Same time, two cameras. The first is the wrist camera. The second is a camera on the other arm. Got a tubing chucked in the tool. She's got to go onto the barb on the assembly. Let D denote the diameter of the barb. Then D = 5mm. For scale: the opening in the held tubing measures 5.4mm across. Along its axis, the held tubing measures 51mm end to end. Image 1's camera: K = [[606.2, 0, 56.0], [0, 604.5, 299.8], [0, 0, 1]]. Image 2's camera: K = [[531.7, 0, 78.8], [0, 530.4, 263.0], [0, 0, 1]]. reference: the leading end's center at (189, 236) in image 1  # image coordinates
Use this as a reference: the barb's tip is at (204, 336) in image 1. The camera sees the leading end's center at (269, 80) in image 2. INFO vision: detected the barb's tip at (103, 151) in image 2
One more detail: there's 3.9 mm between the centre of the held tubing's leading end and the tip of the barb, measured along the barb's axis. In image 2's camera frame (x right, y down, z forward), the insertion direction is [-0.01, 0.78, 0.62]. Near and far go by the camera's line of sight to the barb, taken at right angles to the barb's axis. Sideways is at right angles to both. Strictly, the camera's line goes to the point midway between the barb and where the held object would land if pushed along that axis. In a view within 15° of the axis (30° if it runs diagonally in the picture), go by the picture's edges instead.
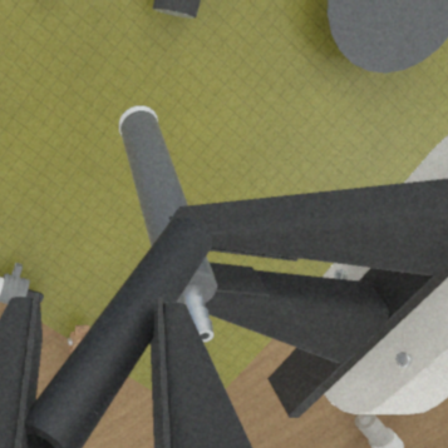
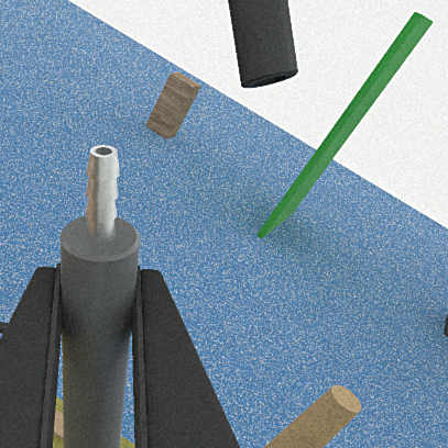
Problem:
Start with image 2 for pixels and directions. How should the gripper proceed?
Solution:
Tilt the tubing's back end 18 deg right and 30 deg toward the camera, pivoting on its leading end. Shift the tubing 23.3 mm left and 23.8 mm toward the camera. Then guide it straight on.
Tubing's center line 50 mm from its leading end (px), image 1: (46, 441)
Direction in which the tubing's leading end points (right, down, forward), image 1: [0.52, -0.62, 0.59]
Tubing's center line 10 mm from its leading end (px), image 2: (260, 19)
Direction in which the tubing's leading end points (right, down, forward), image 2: [0.19, 0.98, 0.10]
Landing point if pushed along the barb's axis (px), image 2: (264, 104)
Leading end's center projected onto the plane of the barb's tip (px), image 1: (184, 223)
